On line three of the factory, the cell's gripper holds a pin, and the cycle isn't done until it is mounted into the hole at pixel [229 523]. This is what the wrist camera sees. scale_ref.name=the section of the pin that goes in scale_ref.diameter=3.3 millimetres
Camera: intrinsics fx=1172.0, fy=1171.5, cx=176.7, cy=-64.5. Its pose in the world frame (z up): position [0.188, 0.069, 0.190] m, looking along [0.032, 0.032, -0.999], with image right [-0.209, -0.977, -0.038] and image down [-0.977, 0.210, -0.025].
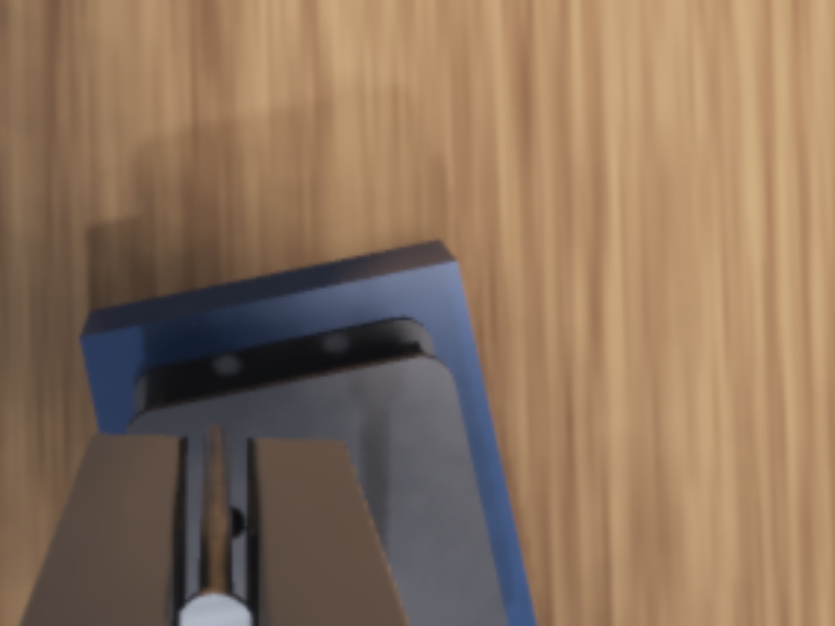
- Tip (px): (216, 423)
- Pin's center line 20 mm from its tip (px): (216, 493)
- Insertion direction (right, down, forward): [0.04, 0.02, 1.00]
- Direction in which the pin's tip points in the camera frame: [0.04, 0.02, 1.00]
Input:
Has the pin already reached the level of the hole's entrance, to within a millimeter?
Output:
No
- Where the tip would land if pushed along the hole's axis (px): (216, 406)
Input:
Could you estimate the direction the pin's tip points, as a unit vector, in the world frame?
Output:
[0.00, 0.00, -1.00]
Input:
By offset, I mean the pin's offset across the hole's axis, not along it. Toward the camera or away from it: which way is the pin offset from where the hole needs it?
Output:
Toward
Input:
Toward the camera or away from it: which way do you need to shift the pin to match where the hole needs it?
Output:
Away
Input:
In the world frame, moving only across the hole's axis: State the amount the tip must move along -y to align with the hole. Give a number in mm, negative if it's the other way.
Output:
-1.6
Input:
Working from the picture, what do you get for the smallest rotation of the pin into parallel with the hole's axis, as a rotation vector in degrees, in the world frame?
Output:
[0, 0, 0]
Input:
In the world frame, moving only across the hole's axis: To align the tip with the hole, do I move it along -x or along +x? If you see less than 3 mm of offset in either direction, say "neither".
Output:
-x
